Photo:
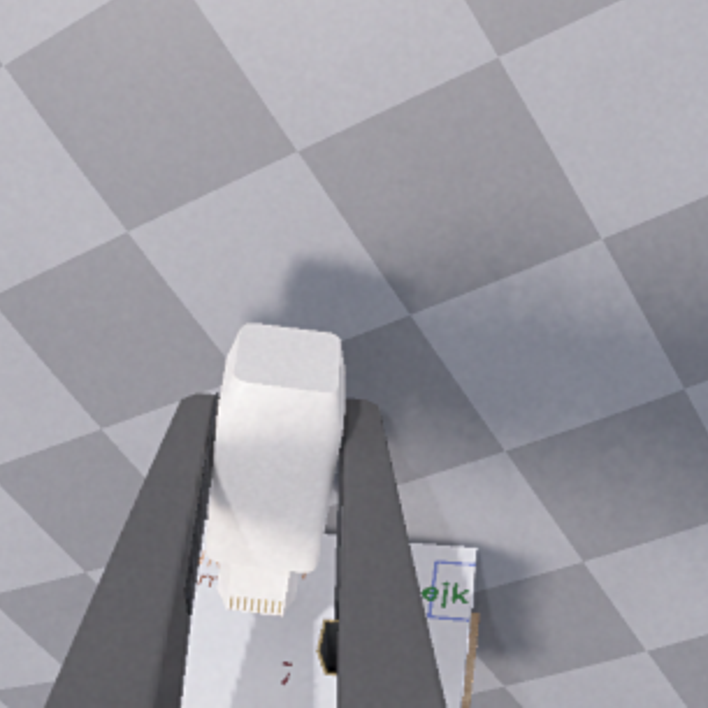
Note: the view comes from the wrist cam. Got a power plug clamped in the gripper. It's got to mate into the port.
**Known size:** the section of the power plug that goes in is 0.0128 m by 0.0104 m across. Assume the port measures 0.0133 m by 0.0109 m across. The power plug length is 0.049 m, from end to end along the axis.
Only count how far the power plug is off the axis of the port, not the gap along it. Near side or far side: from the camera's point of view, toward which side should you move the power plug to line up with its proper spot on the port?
Near side
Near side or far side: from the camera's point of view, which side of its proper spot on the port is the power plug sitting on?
Far side
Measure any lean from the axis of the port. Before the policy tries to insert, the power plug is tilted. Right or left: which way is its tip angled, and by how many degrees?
Left, 10 degrees
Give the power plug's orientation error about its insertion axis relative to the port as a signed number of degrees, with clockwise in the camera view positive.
-8°
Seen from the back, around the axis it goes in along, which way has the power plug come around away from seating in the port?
Counterclockwise
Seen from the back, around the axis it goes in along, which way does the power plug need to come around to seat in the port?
Clockwise
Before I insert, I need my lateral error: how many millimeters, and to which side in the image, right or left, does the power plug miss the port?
16.1 mm, left
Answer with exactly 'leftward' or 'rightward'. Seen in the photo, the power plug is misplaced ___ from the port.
leftward
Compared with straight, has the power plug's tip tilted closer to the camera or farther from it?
Closer to the camera.
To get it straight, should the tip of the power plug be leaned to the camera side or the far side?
Lean it 2° to the far side.
